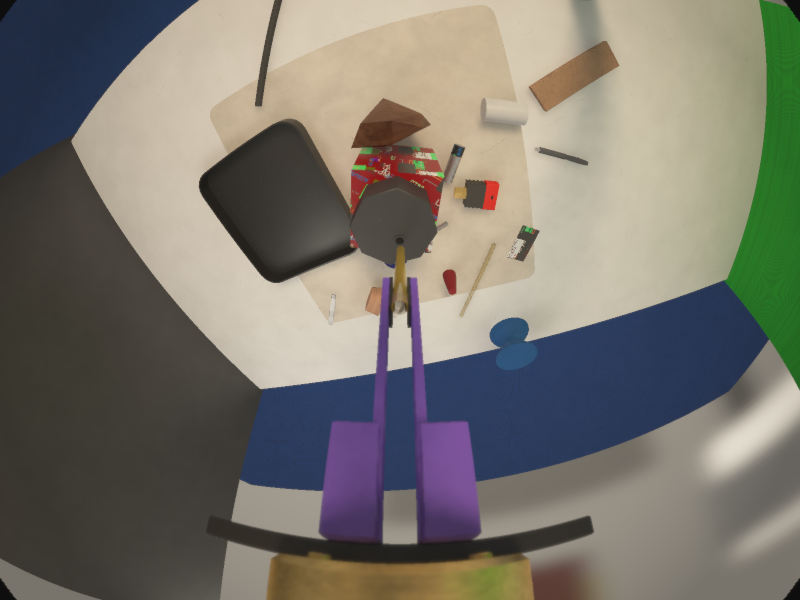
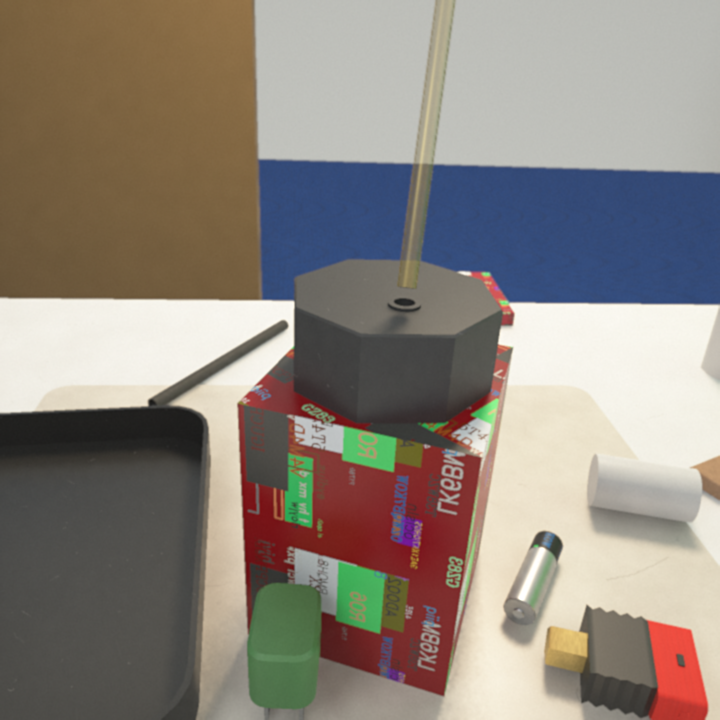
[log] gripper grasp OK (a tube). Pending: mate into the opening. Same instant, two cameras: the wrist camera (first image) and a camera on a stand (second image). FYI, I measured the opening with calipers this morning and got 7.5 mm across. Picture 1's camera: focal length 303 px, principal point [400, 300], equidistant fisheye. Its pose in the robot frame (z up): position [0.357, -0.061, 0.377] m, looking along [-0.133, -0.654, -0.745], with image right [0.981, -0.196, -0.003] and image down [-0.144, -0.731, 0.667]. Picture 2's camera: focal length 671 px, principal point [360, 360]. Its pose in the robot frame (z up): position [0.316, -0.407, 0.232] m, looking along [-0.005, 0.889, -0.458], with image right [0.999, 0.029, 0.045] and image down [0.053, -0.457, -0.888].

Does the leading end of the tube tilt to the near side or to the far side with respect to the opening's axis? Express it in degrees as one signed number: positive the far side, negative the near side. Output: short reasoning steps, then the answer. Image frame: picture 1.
Leading end at [400, 249]
50 mm back along its center line: [400, 259]
If it were straight, that would be at [400, 285]
The difference has a component of 22.4 px to the near side
At about 1.11 px/mm, that's 22.4 / 1.11 = 20.2 mm
Its rear end leans asin(20.2 / 50) = 24° that way, so its leading end points to the far side
Answer: 24

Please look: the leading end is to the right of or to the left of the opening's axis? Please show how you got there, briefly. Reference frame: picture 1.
Leading end at [400, 249], opening at [399, 241]
Gap along the axis ≈ 7.0 mm
Pushed straight in, it lands at [400, 245]
Its miss has a component of 1.0 px right
Scale that way ≈ 1.13 px/mm
Offset = 1.0 / 1.13 = 0.9 mm
Answer: Right

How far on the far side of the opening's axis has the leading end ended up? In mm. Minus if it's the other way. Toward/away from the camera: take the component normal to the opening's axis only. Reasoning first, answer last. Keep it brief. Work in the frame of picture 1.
Picture 1: leading end at [400, 249], opening at [399, 241]
Picture 2: leading end at [406, 287], opening at [404, 302]
Let g be the gap along the axis, d the offset away from picture 1's camera, and s the offset to the right in picture 1
s ≈ 0.9 mm
In picture 1 it looks 7.3 mm out along the axis: 0.51 g + 0.86 d = 7.3
In picture 2 it looks 4.8 mm out along the axis: 0.93 g - 0.37 d - 0.05 s = 4.8
Solving: g = 6.9 mm, d = 4.4 mm
Answer: 4.4
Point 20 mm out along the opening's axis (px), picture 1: [399, 253]
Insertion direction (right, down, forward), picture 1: [0.00, -0.67, 0.74]
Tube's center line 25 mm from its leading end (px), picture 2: [417, 211]
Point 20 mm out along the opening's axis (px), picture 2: [409, 245]
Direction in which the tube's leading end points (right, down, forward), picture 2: [-0.13, 0.99, 0.07]
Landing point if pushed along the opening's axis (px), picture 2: [405, 307]

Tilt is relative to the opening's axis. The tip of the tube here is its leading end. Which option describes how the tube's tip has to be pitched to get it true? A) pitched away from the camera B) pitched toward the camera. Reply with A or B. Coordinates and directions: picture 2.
A

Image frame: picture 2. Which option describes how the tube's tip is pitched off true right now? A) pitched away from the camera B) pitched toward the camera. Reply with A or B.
B

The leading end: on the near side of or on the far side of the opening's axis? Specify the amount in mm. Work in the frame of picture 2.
Near side, 4.5 mm
